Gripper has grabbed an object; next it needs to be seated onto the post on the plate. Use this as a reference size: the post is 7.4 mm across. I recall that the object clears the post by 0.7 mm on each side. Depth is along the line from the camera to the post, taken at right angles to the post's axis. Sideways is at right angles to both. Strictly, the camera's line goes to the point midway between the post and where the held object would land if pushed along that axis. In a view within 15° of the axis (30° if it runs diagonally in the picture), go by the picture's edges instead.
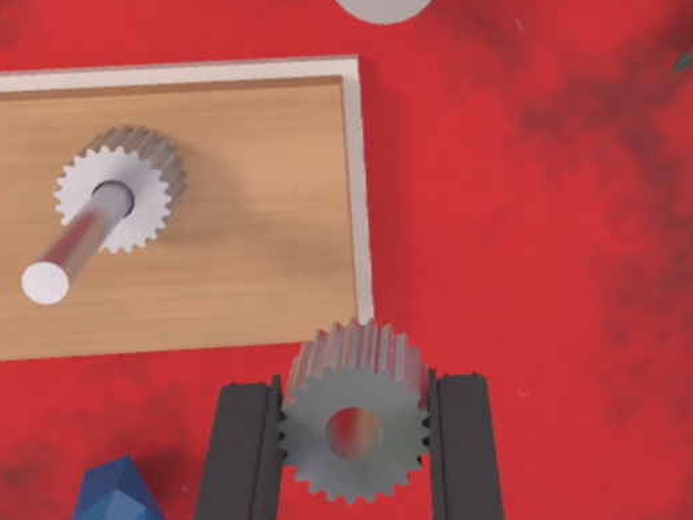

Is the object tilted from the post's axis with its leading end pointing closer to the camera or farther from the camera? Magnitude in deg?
farther, 3°
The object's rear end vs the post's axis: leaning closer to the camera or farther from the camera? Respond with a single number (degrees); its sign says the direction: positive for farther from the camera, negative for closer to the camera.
-3
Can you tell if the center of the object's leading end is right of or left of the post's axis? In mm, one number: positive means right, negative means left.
+53.8
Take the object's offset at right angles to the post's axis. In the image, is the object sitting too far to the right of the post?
Yes
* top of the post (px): [45, 283]
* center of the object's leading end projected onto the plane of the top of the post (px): [360, 370]
